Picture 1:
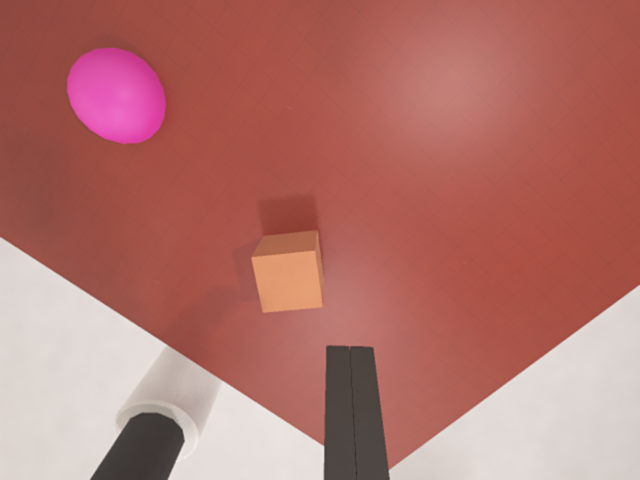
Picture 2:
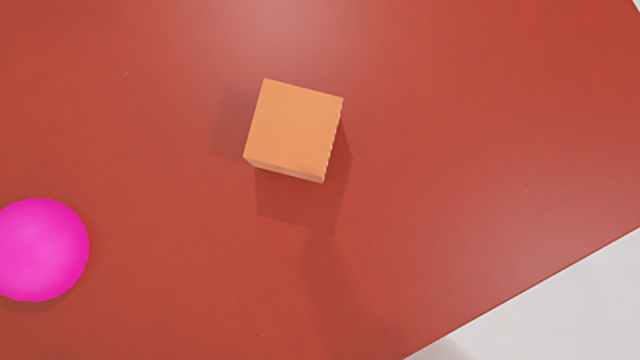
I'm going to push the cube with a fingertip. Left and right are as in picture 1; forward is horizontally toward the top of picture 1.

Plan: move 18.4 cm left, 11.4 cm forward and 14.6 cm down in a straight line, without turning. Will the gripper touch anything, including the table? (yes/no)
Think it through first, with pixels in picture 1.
Path of the gripper's tip: [349, 350] to [88, 83]
Height above the table: 16.0 cm to 1.4 cm
After 22.8 cm, a finger hits the dome at [98, 107].
Answer: yes
